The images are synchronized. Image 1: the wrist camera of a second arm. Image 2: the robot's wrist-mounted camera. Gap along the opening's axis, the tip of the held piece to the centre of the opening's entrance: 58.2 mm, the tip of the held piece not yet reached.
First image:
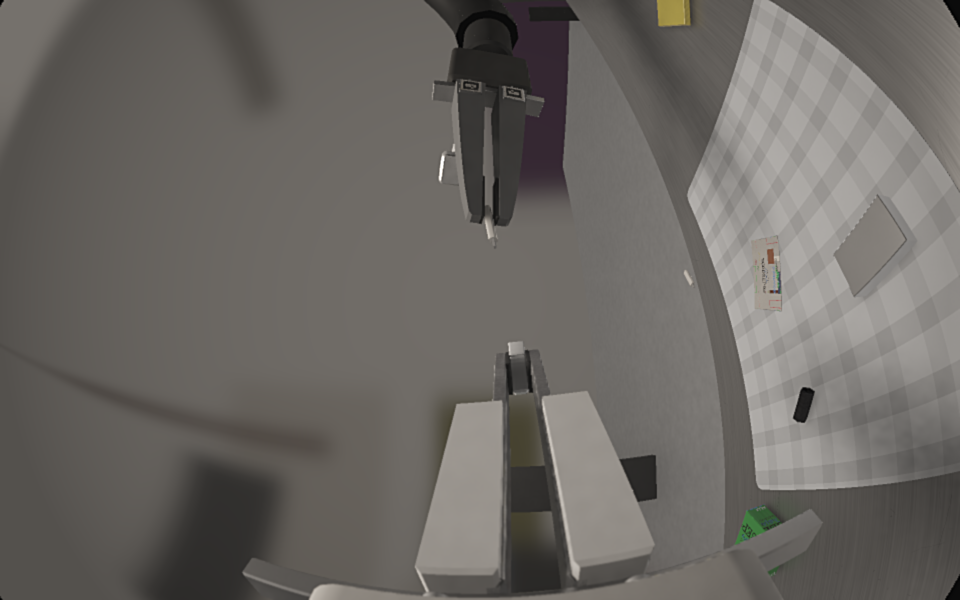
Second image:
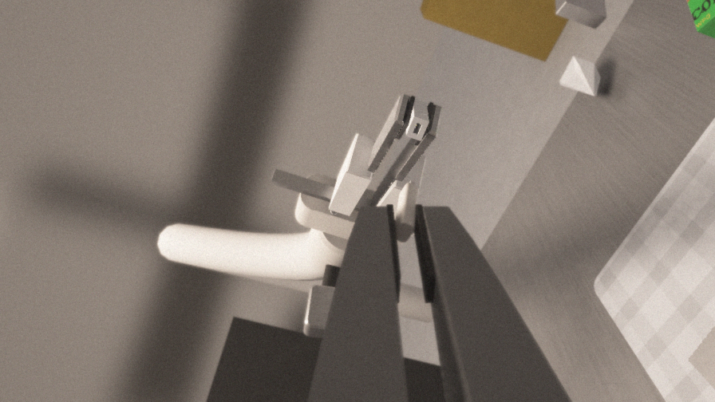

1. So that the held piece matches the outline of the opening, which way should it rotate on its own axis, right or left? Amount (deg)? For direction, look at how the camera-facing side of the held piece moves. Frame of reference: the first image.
Right, 8°

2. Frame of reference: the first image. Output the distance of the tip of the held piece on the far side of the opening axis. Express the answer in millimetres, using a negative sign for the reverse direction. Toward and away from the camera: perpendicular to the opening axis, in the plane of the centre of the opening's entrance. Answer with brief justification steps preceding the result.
The first image: leading end at (494, 247), opening at (516, 344)
The second image: leading end at (409, 184), opening at (417, 128)
Let g be the gap along the axis, d the offset away from the first image's camera, and s the offset to the right in the first image
s ≈ -5.8 mm
In the first image it looks 55.2 mm out along the axis: 0.97 g - 0.26 d = 55.2
In the second image it looks 18.2 mm out along the axis: 0.41 g - 0.83 d + 0.38 s = 18.2
Solving: g = 58.0 mm, d = 4.1 mm
Answer: +4.1

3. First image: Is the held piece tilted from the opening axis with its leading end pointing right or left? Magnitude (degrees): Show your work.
Leading end at (494, 247)
20 mm back along its center line: (489, 219)
If it were straight, that would be at (491, 219)
The difference has a component of 2.8 px left
At about 1.68 px/mm, that's 2.8 / 1.68 = 1.7 mm
Its back end leans asin(1.7 / 20) = 5° that way, so its leading end points right
Answer: Right, 5°

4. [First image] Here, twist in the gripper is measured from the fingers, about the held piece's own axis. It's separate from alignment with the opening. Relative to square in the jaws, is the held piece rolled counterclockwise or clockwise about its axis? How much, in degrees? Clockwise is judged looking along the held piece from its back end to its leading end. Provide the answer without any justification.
Clockwise, 26°

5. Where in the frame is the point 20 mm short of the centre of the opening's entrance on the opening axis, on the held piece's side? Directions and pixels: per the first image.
(512, 306)

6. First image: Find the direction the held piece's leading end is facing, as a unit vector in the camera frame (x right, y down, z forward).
[0.14, 0.91, -0.39]

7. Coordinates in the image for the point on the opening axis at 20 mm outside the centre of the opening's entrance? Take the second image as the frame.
(418, 148)

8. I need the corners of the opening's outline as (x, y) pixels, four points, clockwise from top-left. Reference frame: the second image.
(417, 123), (421, 124), (417, 134), (413, 132)

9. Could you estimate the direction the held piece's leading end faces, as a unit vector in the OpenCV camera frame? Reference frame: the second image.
[0.16, -0.51, 0.84]

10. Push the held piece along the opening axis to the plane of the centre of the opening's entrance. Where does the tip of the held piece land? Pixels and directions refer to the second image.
(408, 117)

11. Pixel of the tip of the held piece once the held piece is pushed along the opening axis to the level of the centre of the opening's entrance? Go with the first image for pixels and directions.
(504, 347)

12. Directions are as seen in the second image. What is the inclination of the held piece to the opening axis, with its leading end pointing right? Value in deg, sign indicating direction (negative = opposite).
+4

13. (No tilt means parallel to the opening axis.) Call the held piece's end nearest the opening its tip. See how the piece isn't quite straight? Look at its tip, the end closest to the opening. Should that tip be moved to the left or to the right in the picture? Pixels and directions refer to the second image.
Left
